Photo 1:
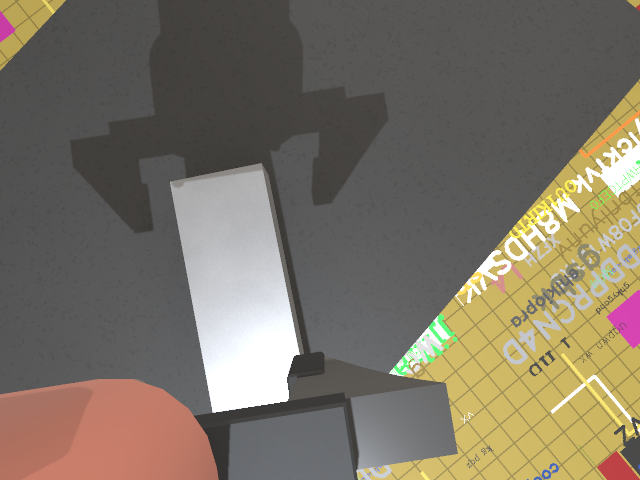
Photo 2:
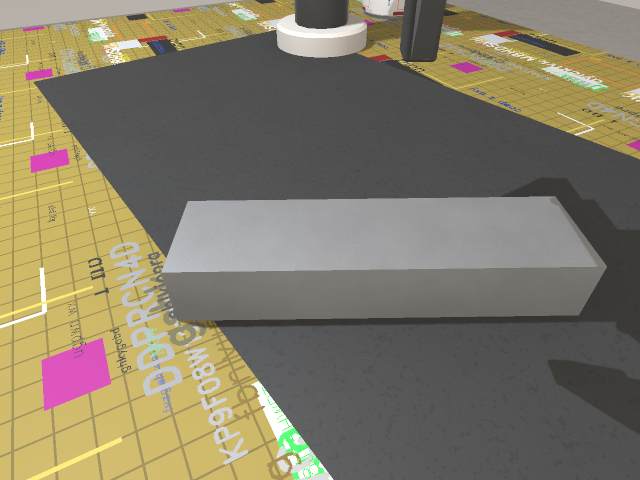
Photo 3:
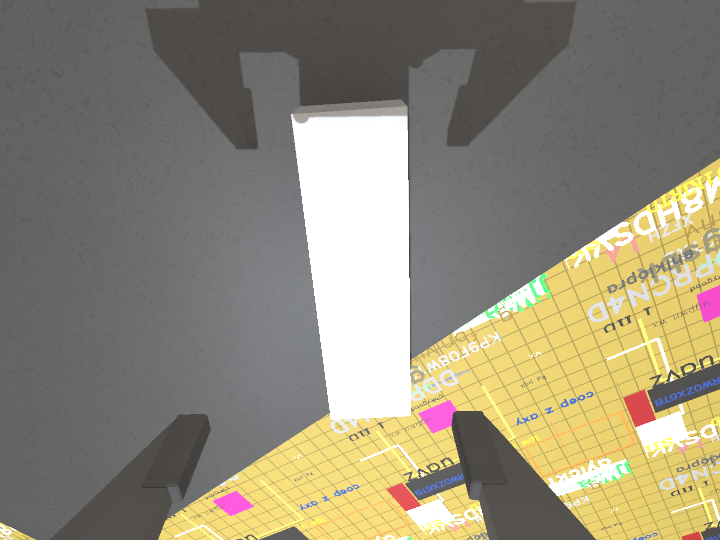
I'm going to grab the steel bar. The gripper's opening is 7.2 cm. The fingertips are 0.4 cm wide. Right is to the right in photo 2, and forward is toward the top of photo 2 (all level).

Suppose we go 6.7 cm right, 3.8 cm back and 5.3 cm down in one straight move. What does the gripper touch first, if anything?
Nothing
